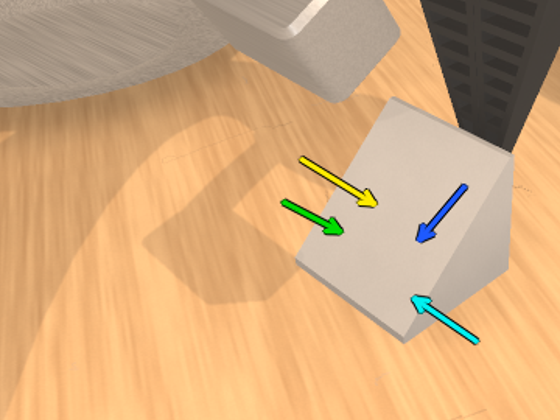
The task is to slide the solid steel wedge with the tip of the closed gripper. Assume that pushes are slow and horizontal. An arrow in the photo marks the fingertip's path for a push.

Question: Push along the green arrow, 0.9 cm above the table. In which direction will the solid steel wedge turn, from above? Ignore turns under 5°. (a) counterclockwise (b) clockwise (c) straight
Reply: a

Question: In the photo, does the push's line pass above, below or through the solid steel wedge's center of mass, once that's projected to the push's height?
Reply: Below it

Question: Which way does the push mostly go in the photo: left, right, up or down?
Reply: right
